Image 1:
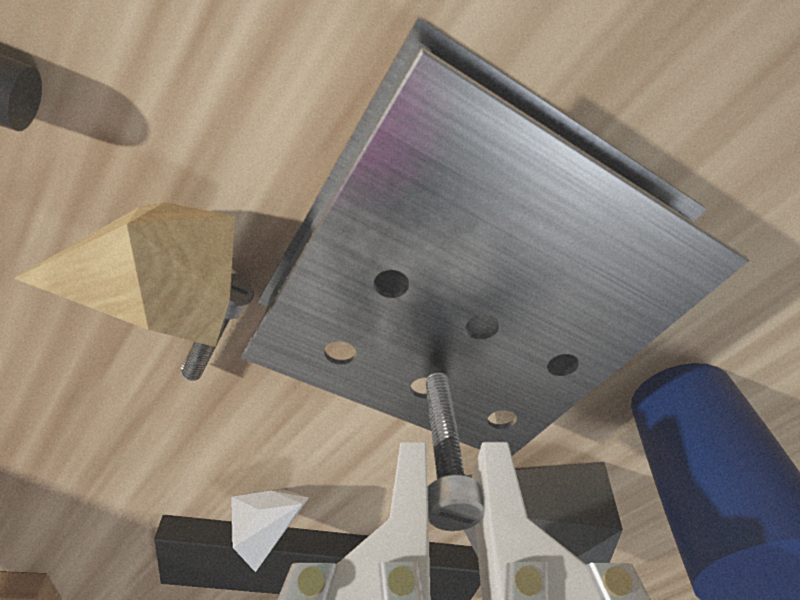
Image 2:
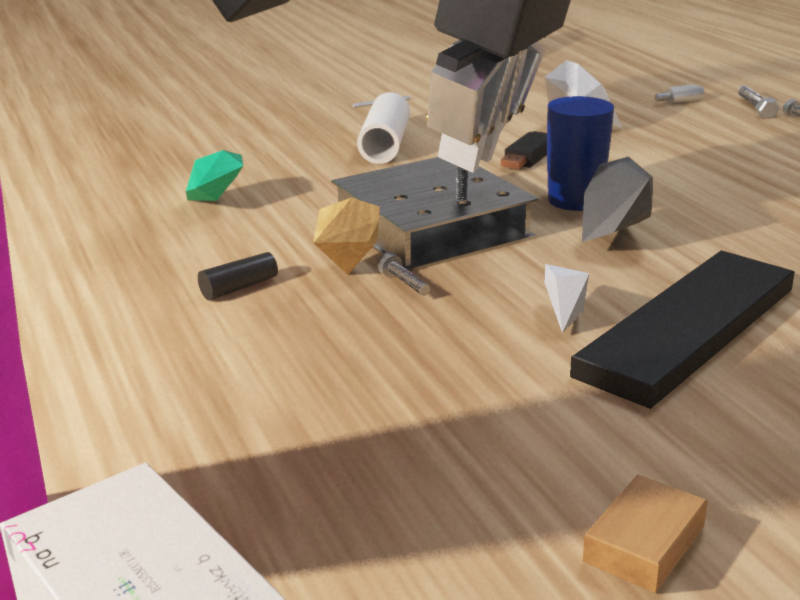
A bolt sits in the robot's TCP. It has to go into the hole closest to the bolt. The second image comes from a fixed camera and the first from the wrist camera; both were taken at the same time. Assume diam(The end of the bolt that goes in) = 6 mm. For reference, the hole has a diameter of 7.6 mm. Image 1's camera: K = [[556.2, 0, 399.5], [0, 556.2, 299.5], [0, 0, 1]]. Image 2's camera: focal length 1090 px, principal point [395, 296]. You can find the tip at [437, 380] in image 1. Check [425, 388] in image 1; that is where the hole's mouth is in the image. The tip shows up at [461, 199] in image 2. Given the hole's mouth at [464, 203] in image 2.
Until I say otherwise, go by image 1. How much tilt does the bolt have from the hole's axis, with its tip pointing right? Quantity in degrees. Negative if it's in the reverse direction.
-2.9
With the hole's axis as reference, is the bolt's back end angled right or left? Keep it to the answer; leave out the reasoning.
Right
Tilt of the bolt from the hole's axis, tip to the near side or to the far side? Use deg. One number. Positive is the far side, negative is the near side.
-0.3
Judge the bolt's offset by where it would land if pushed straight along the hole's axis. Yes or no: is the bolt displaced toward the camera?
Yes
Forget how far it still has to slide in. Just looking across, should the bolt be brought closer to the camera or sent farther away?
farther away
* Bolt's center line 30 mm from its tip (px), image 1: [452, 491]
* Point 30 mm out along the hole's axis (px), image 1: [430, 498]
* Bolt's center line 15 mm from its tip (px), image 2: [462, 171]
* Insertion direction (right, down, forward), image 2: [0.02, 0.89, 0.46]
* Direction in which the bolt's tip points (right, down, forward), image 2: [-0.01, 0.91, 0.42]
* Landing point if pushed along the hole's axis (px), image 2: [461, 200]
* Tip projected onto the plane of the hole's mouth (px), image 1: [437, 379]
